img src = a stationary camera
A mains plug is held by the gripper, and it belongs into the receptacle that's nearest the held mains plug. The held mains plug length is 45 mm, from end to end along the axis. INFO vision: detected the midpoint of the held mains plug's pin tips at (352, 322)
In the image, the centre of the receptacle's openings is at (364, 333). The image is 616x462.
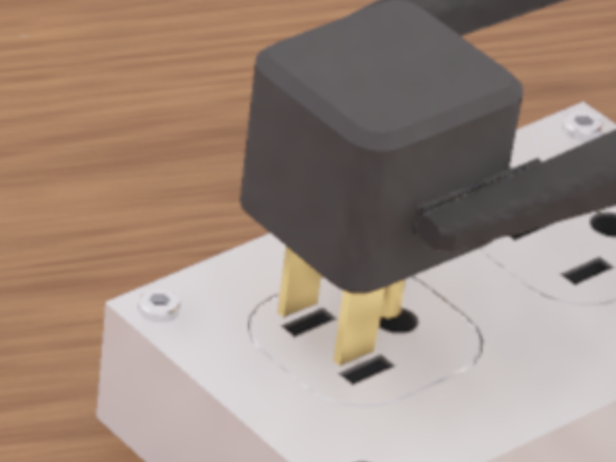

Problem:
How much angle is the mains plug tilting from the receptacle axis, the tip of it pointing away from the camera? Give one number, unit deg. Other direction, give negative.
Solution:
0
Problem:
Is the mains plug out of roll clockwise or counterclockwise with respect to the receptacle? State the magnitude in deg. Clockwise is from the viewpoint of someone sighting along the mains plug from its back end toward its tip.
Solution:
Clockwise, 1 degree
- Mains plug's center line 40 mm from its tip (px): (385, 96)
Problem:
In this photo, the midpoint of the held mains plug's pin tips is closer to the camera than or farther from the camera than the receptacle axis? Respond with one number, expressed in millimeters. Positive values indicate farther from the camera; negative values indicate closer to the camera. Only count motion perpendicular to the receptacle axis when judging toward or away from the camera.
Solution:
0.5
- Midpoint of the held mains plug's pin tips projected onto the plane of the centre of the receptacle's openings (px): (351, 329)
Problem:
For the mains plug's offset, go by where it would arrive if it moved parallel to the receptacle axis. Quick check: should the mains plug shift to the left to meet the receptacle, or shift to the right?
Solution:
It should shift to the right.
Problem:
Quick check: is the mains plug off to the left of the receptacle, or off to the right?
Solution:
It's off to the left.
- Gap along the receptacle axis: 1.3 mm
